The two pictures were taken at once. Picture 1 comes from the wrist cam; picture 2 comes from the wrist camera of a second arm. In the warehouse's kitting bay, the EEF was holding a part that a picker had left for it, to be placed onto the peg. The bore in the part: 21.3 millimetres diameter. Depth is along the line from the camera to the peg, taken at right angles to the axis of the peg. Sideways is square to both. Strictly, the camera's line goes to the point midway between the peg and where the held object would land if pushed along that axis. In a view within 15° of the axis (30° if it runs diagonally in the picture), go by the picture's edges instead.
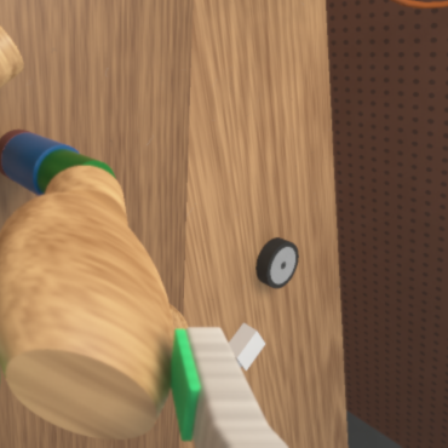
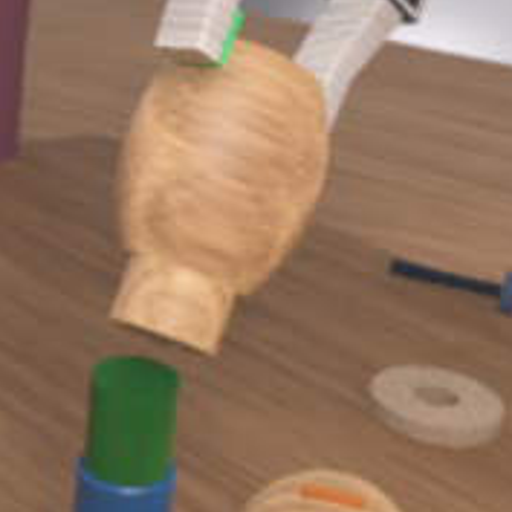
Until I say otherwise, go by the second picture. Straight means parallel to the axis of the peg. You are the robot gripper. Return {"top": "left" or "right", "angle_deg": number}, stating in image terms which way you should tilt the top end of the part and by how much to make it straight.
{"top": "left", "angle_deg": 14}

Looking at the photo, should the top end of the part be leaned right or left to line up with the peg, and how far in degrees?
Left, 14°
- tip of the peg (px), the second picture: [135, 375]

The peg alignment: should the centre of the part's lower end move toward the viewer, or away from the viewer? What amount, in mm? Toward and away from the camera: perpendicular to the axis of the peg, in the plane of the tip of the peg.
toward, 5.9 mm
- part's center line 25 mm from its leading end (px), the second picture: [196, 241]
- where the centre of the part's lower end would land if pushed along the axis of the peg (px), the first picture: [73, 195]
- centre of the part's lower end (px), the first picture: [83, 201]
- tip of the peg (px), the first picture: [92, 189]

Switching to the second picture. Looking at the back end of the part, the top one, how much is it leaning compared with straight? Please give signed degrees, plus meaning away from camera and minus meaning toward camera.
+30°
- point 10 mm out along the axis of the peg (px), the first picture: [107, 196]
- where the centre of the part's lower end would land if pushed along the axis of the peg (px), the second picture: [157, 366]
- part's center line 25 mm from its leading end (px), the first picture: [83, 244]
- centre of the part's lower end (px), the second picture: [160, 339]
